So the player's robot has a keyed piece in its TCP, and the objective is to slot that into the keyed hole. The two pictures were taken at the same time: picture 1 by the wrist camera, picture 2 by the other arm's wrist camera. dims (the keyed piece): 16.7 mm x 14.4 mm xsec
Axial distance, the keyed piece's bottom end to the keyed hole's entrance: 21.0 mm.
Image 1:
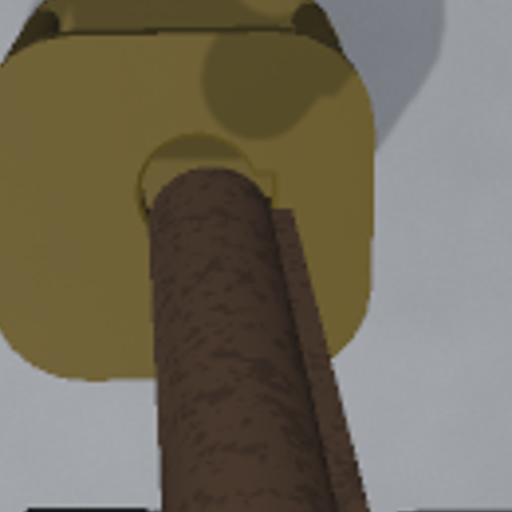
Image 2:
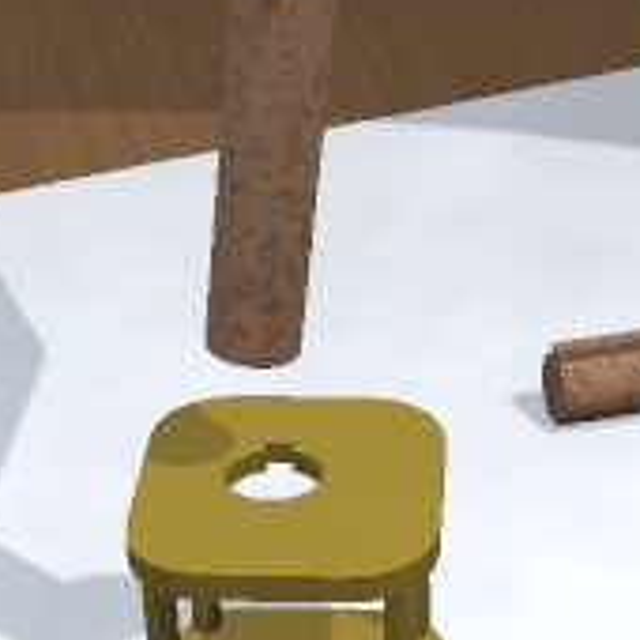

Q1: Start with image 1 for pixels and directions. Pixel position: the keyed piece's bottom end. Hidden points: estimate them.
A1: [210, 224]

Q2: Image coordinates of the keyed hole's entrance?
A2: [198, 193]

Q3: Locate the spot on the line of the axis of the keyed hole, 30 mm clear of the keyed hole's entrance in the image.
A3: [199, 268]

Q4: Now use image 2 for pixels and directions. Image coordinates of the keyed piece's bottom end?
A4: [252, 345]

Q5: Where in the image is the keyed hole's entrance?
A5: [273, 471]

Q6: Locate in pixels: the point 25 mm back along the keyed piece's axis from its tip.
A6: [266, 189]

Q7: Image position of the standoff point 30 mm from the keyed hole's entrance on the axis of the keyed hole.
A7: [263, 295]

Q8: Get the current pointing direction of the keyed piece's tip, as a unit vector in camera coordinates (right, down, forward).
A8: [-0.13, 0.83, 0.54]

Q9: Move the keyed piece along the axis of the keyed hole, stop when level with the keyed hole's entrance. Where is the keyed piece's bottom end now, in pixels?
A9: [260, 466]

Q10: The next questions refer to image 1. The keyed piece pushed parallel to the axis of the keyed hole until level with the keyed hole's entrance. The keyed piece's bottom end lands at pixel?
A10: [208, 176]

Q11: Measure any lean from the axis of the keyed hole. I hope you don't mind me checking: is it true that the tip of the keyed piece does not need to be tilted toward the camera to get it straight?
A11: Yes

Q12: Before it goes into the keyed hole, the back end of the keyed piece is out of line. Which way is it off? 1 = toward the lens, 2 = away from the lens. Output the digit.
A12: 2

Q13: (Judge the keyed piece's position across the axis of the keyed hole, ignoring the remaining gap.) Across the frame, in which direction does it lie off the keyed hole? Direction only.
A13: right

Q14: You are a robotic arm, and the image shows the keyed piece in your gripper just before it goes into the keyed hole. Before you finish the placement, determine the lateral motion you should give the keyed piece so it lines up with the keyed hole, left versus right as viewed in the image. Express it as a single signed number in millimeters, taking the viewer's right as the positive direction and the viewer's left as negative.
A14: -1.4 mm

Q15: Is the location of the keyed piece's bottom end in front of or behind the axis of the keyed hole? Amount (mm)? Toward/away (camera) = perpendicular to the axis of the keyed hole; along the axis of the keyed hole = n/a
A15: 2.2 mm in front

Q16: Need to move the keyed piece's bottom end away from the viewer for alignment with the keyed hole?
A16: yes

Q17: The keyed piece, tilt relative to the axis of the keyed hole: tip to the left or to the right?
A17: left
